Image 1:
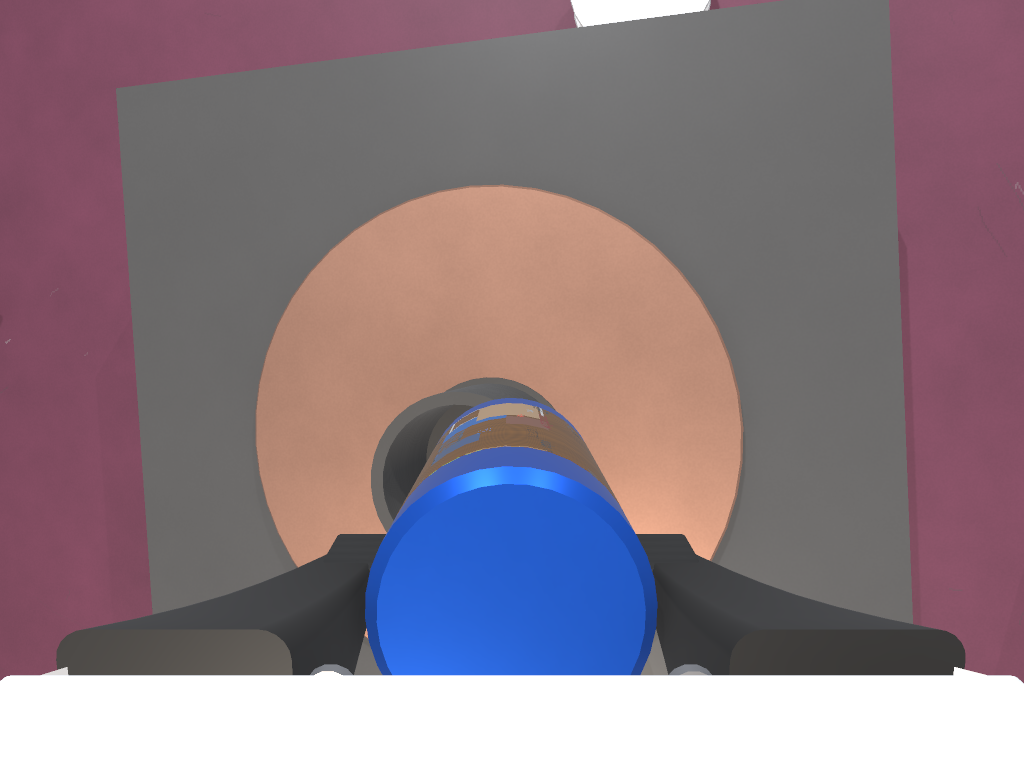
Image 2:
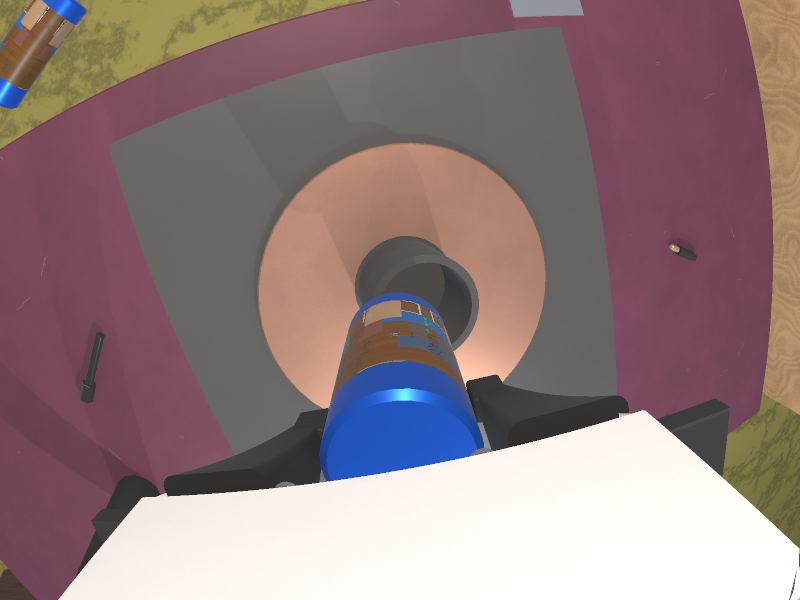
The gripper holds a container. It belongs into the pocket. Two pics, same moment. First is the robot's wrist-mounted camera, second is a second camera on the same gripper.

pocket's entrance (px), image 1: (458, 483)
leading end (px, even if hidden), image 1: (511, 477)
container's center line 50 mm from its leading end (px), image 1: (511, 536)
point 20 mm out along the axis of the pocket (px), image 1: (437, 498)
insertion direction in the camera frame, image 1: [0.18, -0.04, 0.98]
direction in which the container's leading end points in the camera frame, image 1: [0.00, -0.08, 1.00]
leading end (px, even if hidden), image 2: (397, 338)
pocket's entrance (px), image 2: (426, 310)
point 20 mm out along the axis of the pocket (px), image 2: (439, 324)
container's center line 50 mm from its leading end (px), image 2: (399, 395)
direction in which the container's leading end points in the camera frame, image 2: [-0.02, -0.28, 0.96]
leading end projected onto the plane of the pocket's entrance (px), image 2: (391, 329)
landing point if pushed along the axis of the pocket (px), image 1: (519, 469)

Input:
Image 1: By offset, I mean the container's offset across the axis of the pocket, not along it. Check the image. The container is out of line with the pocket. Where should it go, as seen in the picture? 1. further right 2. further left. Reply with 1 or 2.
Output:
2

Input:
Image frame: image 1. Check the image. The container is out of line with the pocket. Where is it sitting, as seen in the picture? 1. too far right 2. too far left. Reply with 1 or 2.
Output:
1

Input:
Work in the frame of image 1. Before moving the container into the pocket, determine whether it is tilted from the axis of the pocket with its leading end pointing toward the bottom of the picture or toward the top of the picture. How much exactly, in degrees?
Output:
up, 2°

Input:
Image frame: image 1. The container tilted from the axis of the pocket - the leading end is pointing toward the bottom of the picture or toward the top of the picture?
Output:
up

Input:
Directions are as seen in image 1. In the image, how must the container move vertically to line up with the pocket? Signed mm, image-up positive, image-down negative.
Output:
-4.3 mm

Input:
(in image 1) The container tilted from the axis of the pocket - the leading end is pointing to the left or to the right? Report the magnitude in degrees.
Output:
left, 10°

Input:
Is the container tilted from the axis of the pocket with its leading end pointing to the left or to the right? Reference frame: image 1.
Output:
left

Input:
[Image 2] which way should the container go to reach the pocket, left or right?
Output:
right

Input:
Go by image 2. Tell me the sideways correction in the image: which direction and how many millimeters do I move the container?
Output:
Right, 15.8 mm
